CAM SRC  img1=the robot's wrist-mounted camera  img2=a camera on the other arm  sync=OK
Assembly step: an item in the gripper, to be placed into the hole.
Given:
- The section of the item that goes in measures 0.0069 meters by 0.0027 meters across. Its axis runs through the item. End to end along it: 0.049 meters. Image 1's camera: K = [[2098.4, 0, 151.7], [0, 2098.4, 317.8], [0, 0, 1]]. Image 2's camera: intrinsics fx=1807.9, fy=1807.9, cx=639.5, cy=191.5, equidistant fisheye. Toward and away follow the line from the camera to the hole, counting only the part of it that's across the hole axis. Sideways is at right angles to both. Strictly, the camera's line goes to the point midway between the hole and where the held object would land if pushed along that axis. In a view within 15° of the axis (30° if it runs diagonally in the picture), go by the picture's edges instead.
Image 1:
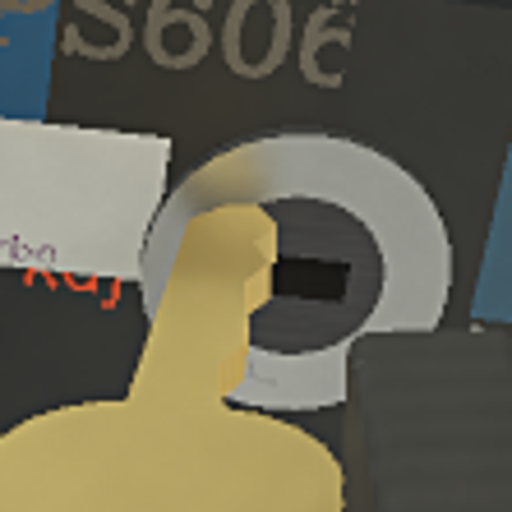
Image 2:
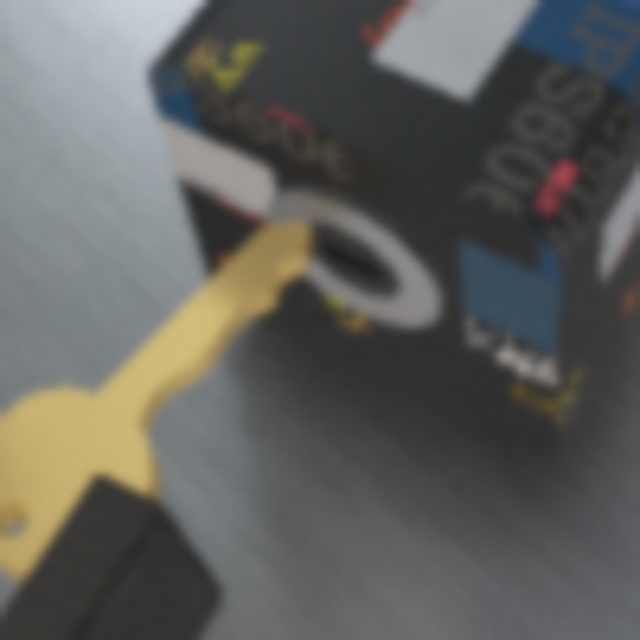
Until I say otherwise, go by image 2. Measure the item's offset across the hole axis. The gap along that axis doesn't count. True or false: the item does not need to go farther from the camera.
False

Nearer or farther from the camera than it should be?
nearer

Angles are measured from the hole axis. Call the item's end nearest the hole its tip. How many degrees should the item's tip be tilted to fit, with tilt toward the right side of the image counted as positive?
-9°

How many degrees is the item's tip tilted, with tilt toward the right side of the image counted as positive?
9°

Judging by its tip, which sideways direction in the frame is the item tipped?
Right

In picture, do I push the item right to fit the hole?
Yes

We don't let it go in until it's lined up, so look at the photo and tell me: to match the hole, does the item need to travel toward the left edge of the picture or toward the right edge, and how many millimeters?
Toward the right edge, 6.0 mm

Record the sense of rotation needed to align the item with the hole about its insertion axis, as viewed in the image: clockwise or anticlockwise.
clockwise

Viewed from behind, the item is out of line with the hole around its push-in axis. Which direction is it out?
Counterclockwise
